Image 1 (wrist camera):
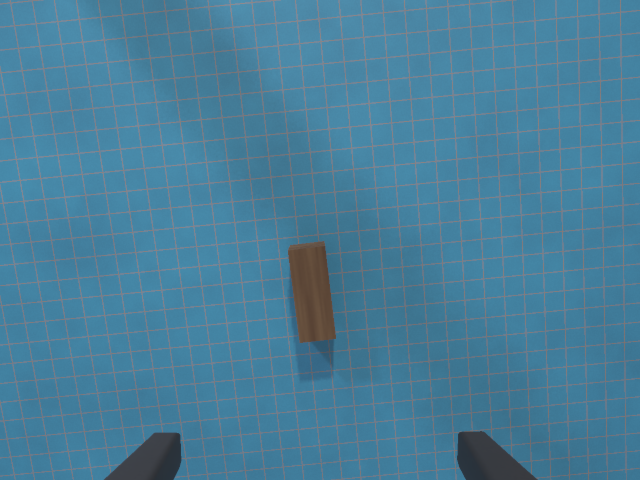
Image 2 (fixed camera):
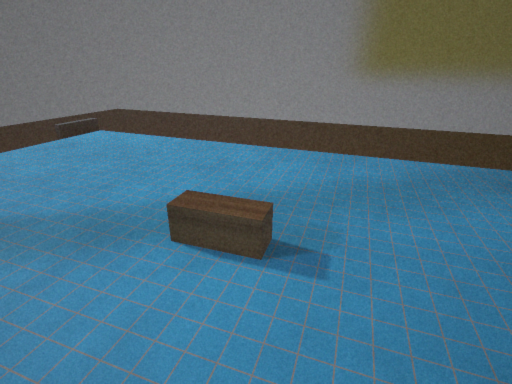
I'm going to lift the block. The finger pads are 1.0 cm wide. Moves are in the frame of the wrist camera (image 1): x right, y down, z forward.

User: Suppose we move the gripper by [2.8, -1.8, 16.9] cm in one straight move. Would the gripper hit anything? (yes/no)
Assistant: yes
